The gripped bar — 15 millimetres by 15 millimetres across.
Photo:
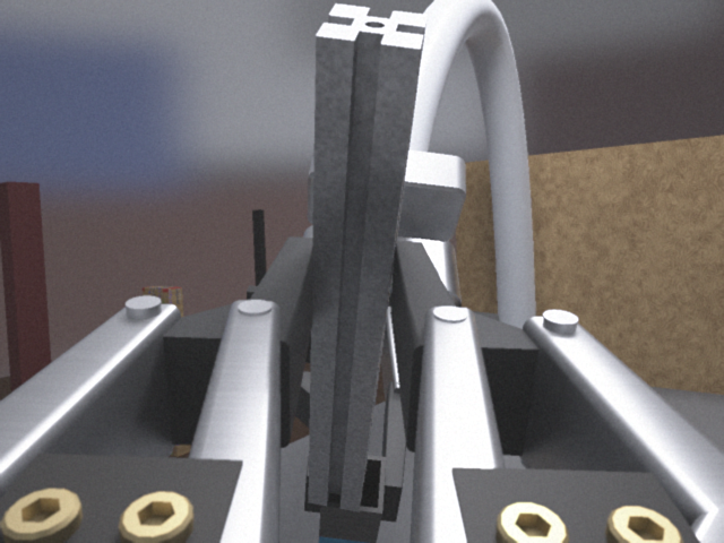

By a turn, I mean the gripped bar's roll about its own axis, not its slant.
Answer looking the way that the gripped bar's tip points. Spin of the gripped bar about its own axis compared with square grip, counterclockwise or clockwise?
clockwise
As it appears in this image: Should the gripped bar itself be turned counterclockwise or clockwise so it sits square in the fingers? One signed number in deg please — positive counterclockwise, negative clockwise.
8
